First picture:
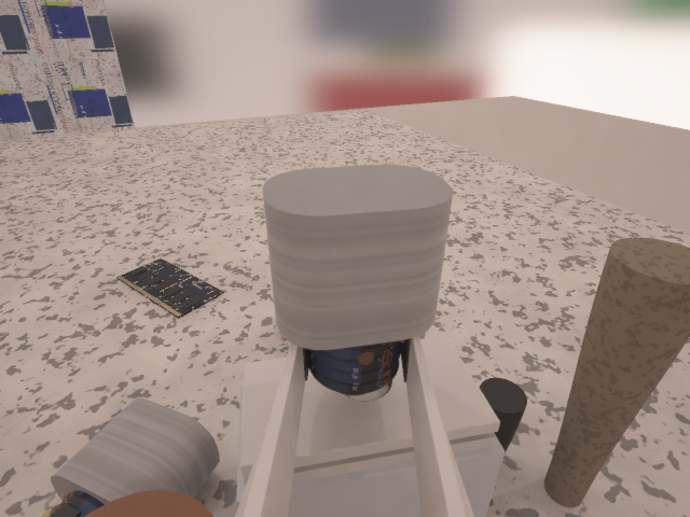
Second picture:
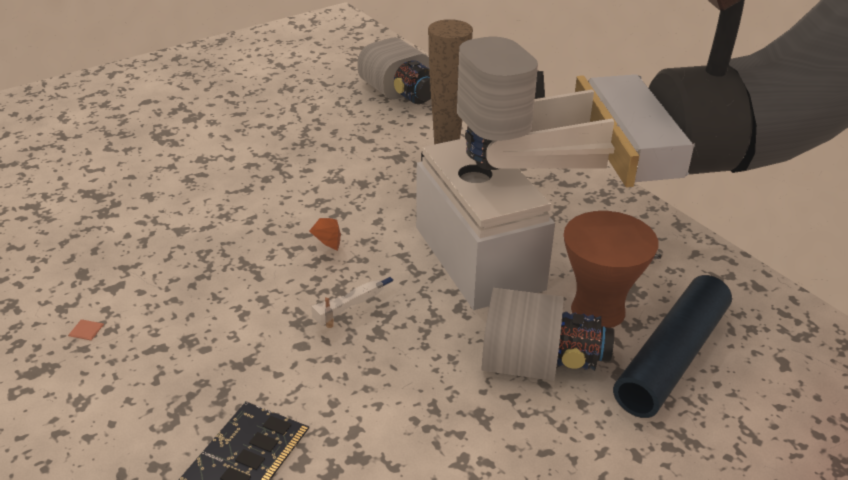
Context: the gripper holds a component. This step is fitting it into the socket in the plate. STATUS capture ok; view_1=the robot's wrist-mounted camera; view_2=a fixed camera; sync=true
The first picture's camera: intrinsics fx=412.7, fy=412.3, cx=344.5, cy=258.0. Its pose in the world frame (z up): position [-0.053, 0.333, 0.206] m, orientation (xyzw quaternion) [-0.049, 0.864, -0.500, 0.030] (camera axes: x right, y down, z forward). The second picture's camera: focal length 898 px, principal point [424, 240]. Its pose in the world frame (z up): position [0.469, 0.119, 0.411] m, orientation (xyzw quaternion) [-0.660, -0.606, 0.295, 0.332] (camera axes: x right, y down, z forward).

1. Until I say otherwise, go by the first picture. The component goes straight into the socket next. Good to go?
No. Move the component 4.5 mm to the right and 9.4 mm further from the camera. Then slide it straight in.
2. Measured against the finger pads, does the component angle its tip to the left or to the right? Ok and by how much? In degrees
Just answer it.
0.7° left
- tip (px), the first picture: [353, 375]
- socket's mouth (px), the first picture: [364, 378]
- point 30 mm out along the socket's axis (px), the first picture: [365, 323]
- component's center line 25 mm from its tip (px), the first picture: [354, 325]
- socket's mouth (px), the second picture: [475, 173]
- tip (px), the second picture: [490, 162]
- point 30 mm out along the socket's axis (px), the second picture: [477, 135]
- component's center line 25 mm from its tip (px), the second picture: [493, 129]
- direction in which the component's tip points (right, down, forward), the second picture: [-0.01, 0.80, 0.60]
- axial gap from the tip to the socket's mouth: 11.4 mm
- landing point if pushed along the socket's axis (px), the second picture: [489, 176]
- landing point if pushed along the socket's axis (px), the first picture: [353, 395]
